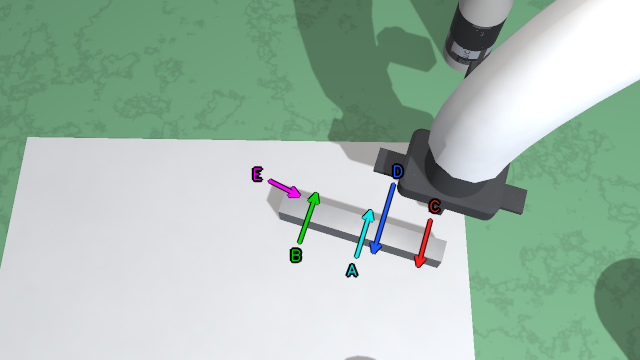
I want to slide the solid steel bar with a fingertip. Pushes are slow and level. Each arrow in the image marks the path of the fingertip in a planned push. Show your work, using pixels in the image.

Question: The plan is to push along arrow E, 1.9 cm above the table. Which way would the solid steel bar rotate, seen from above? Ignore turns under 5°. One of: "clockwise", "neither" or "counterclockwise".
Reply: Center of mass: (361, 230)
Path: (270, 181) to (298, 195)
Looking along the push, its line passes 0.1 cm left of the center of mass.
That leaves almost no lever to turn it.
Answer: neither
